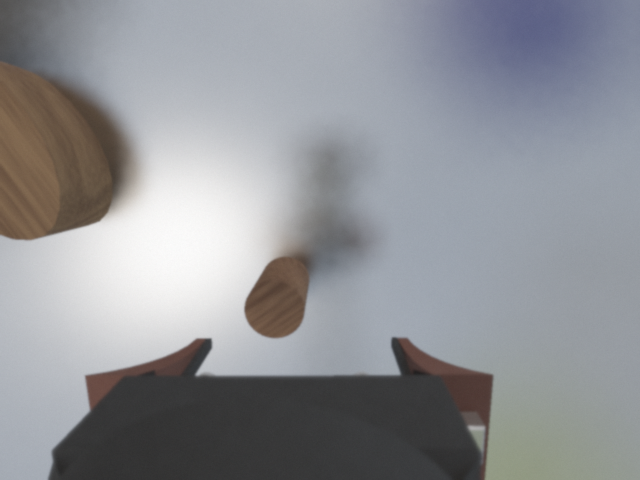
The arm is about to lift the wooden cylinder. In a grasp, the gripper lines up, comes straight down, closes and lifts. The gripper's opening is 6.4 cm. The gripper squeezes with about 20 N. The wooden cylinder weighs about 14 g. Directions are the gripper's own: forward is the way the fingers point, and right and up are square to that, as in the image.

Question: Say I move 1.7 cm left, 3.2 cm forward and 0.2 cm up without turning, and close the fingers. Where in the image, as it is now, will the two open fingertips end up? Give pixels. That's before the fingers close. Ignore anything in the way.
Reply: [195, 304] and [339, 303]

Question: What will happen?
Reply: It's held firmly, and lifts cleanly.
